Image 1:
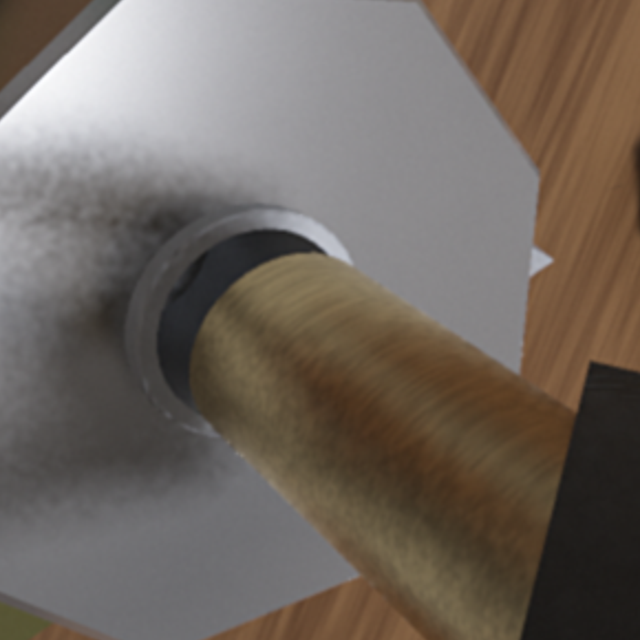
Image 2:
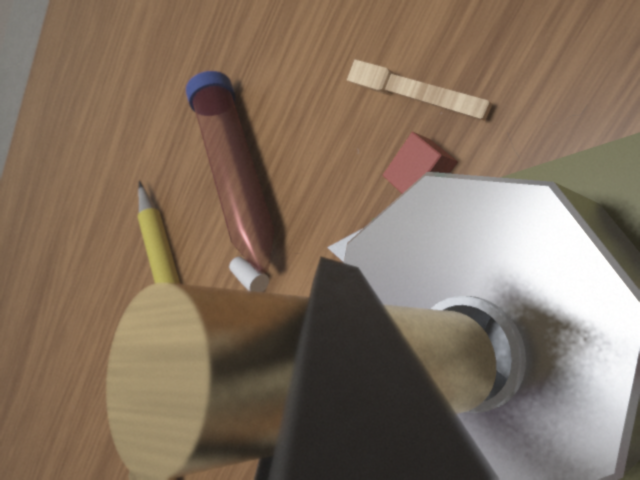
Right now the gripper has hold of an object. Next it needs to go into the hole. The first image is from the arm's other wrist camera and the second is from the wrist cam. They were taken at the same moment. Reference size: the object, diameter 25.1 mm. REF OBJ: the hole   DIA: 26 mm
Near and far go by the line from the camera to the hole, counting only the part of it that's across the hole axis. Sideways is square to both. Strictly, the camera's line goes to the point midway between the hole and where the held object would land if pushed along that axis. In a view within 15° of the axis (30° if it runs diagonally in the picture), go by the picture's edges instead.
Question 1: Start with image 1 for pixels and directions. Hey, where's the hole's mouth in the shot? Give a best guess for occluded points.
(258, 326)

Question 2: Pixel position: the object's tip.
(291, 350)

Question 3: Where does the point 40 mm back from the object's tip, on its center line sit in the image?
(503, 521)

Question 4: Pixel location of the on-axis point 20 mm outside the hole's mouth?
(344, 383)

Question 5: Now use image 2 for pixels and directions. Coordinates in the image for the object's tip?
(448, 360)

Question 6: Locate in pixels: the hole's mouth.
(463, 353)

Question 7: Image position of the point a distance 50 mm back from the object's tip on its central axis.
(316, 368)

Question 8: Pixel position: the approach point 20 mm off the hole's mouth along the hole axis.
(424, 360)

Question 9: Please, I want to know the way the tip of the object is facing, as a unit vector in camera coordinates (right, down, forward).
[0.66, 0.16, 0.73]

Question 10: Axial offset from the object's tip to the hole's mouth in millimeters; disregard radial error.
10.3 mm

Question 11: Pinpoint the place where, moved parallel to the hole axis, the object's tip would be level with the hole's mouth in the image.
(467, 357)

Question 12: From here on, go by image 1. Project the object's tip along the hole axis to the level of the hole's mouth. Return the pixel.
(249, 323)

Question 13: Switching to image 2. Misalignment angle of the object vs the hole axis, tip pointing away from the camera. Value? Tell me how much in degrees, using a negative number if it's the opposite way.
2.6

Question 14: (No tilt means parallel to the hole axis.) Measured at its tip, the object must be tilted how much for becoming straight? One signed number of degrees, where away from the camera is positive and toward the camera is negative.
-2.6°

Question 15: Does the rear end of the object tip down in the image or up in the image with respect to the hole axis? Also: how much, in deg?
up, 3.4°

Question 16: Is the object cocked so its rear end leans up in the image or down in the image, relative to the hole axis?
up

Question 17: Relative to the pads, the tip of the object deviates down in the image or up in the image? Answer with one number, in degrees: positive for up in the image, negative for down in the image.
-5.4
